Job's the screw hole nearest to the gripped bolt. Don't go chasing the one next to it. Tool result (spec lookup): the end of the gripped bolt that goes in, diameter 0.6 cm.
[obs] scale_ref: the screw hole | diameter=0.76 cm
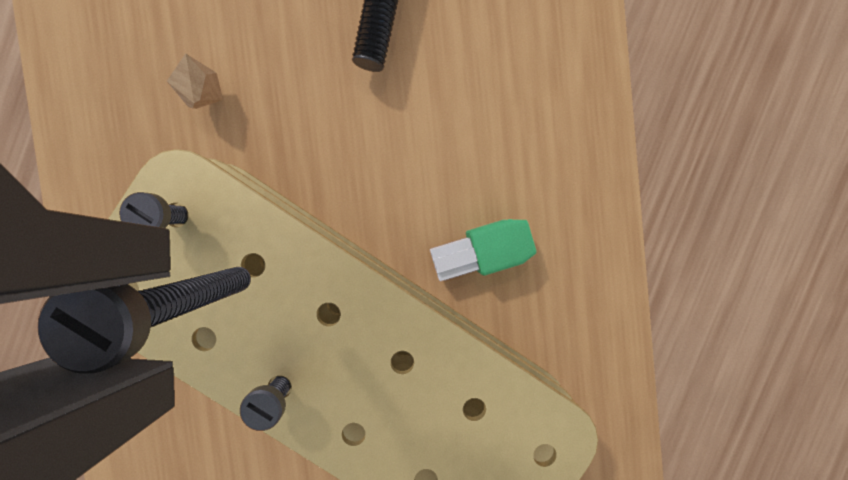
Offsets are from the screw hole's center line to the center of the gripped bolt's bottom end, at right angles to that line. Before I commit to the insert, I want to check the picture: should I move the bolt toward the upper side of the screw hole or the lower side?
Move it toward the upper side in the picture.

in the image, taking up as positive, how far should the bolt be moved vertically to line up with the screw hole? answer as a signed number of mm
+2.5 mm

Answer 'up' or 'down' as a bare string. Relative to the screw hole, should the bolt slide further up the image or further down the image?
up

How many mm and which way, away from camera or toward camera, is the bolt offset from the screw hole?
8.2 mm toward the camera.
